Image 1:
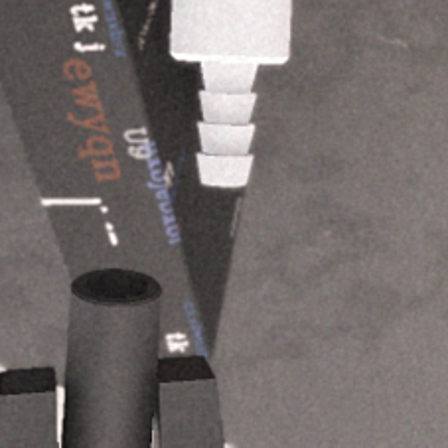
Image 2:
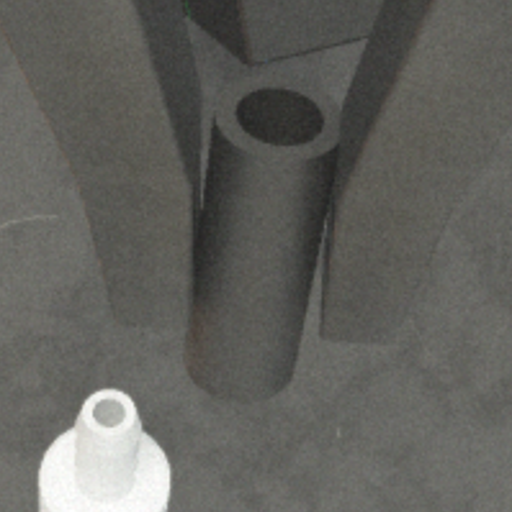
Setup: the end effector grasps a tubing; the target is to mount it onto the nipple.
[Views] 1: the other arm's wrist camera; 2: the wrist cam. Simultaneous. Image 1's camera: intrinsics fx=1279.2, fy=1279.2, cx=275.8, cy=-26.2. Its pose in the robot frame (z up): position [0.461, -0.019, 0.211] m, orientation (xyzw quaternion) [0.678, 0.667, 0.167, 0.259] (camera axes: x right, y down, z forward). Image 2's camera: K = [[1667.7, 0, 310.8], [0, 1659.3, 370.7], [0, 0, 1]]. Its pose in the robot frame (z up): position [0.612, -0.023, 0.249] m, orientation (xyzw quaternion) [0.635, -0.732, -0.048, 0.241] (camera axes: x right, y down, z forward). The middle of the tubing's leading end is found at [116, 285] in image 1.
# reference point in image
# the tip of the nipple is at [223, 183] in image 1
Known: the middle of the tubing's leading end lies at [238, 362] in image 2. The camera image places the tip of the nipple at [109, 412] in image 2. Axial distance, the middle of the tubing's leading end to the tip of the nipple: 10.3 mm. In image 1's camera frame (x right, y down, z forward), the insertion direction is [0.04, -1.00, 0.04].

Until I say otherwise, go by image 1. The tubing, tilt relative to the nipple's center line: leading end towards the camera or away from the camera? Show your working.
Leading end at [116, 285]
10 mm back along its center line: [110, 380]
If it were straight, that would be at [111, 387]
The difference has a component of 5.6 px away from the camera
At about 2.88 px/mm, that's 5.6 / 2.88 = 1.9 mm
Its back end leans asin(1.9 / 10) = 11° that way, so its leading end points towards the camera
Answer: towards
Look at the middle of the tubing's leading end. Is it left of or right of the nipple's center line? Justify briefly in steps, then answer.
Leading end at [116, 285], nipple at [223, 183]
Gap along the axis ≈ 10.3 mm
Pushed straight on, it lands at [122, 180]
Its miss has a component of 101.7 px left
Scale that way ≈ 10.05 px/mm
Offset = 101.7 / 10.05 = 10.1 mm
Answer: left
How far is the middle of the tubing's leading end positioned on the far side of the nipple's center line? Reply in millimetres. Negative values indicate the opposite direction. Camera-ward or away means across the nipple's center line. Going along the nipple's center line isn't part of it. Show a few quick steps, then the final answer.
Image 1: leading end at [116, 285], nipple at [223, 183]
Image 2: leading end at [238, 362], nipple at [109, 412]
Let g be the gap along the axis, d the offset away from image 1's camera, and s the offset to the right in image 1
s ≈ -10.1 mm
In image 1 it looks 10.3 mm out along the axis: 0.99 g - 0.12 d = 10.3
In image 2 it looks 4.7 mm out along the axis: 0.47 g + 0.88 d - 0.07 s = 4.7
Solving: g = 10.3 mm, d = -1.0 mm
Answer: -1.0
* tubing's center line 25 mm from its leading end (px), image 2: [277, 129]
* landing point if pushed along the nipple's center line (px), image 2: [227, 420]
